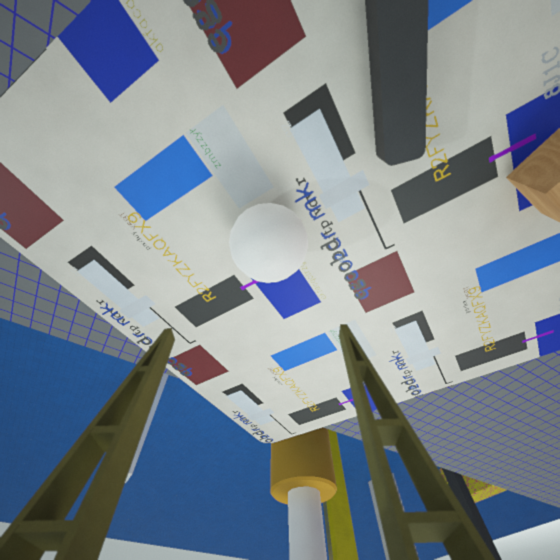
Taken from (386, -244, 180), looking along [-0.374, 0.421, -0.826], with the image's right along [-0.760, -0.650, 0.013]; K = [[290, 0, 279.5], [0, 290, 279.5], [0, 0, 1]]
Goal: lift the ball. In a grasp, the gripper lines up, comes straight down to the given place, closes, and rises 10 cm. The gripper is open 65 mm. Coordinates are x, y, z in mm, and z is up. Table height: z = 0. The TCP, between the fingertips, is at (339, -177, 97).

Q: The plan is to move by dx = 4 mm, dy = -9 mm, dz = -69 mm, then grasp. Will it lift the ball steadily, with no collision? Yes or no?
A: Yes

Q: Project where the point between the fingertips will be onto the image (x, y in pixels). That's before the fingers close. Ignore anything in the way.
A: (267, 234)

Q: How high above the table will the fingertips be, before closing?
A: 29 mm

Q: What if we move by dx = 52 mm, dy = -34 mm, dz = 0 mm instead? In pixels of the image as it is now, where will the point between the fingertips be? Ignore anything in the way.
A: (181, 175)

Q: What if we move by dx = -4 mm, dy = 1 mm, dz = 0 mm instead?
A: (263, 337)
